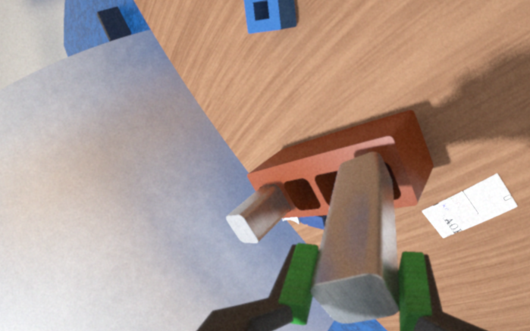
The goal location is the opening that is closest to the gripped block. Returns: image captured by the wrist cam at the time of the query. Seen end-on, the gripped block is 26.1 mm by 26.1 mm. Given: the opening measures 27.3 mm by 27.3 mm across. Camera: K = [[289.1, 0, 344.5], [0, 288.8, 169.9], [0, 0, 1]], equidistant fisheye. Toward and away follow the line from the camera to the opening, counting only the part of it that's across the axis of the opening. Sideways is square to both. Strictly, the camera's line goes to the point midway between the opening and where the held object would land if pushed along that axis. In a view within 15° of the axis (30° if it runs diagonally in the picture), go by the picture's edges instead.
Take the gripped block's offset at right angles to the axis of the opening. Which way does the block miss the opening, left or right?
left
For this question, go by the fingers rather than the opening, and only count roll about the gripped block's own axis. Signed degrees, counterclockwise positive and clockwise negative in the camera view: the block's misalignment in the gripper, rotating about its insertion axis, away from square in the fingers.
26°
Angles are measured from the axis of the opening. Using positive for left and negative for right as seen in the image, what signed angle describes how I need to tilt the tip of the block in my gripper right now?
-17°
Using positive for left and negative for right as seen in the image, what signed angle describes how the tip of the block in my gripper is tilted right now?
17°
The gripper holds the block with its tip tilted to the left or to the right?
The tip is tilted to the left.
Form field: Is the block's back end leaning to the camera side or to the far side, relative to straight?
The back end leans 14° to the camera side.
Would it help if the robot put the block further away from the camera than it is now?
Yes
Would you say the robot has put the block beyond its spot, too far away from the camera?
No
